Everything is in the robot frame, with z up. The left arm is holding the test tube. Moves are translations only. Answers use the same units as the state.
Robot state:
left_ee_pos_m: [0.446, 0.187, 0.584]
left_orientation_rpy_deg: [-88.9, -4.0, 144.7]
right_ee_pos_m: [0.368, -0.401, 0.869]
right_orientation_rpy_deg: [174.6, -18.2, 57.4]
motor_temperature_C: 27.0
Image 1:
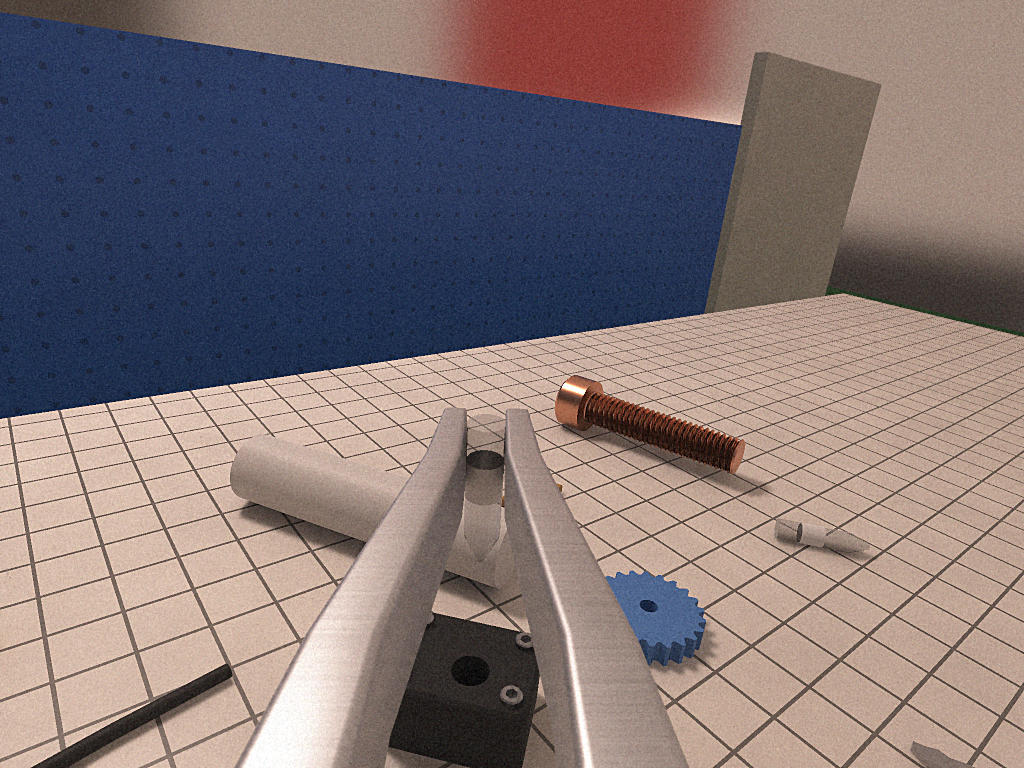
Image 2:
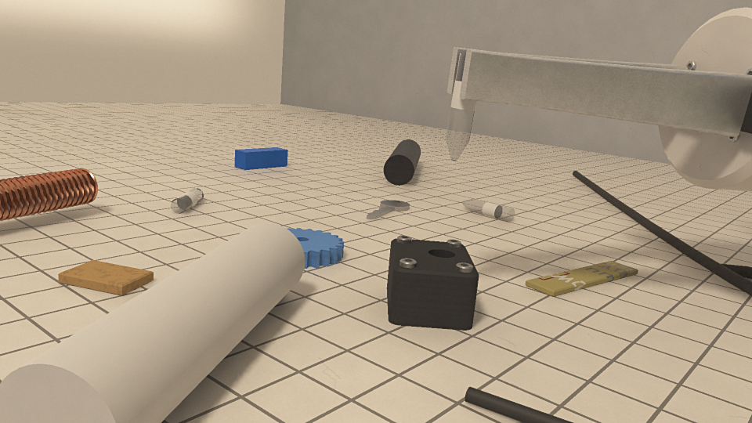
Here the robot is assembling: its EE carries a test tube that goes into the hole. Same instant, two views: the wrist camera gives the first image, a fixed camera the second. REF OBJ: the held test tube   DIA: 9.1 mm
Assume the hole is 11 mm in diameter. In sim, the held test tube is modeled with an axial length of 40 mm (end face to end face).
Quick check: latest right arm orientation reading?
[174.6, -18.2, 57.4]
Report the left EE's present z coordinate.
0.584
